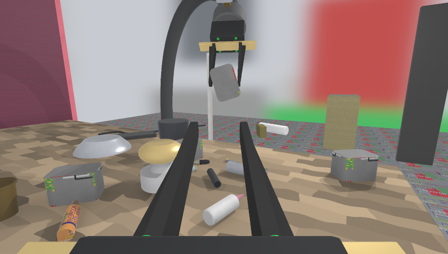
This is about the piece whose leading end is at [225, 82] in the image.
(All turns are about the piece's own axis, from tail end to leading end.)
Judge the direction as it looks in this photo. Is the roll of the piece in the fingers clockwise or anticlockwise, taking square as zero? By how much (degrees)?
anticlockwise, 17°
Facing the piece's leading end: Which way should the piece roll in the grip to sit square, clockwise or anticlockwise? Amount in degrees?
clockwise, 17°
